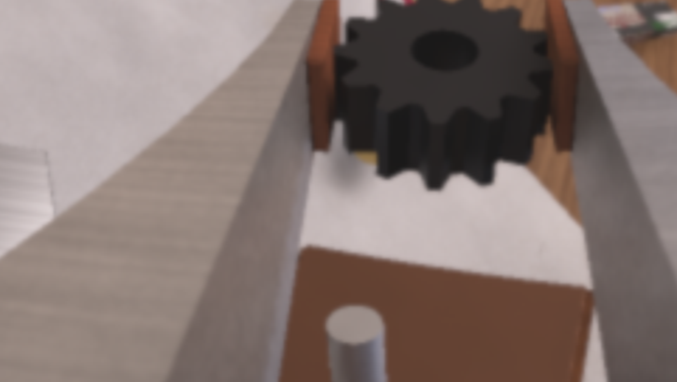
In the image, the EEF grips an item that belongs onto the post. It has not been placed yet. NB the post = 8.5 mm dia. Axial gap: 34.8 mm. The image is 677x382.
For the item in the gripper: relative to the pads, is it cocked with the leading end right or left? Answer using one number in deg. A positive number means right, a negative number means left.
-3
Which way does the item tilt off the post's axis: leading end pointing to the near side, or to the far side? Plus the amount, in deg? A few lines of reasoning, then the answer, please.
Leading end at (440, 116)
10 mm back along its center line: (444, 58)
If it were straight, that would be at (440, 51)
The difference has a component of 6.1 px to the near side
At about 3.58 px/mm, that's 6.1 / 3.58 = 1.7 mm
Its tail end leans asin(1.7 / 10) = 10° that way, so its leading end points to the far side
=> 10° to the far side
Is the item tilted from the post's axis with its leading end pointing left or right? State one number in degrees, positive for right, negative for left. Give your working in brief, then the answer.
Leading end at (440, 116)
10 mm back along its center line: (444, 58)
If it were straight, that would be at (440, 51)
The difference has a component of 2.7 px right
At about 7.72 px/mm, that's 2.7 / 7.72 = 0.3 mm
Its tail end leans asin(0.3 / 10) = 2° that way, so its leading end points left
=> -2
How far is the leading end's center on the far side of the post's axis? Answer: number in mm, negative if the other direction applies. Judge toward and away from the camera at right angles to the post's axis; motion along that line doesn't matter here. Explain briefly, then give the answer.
Leading end at (440, 116), post at (354, 324)
Gap along the axis ≈ 34.8 mm
Pushed straight on, it lands at (440, 305)
Its miss has a component of 17.0 px to the far side
Scale that way ≈ 4.38 px/mm
Offset = 17.0 / 4.38 = 3.9 mm
=> 3.9
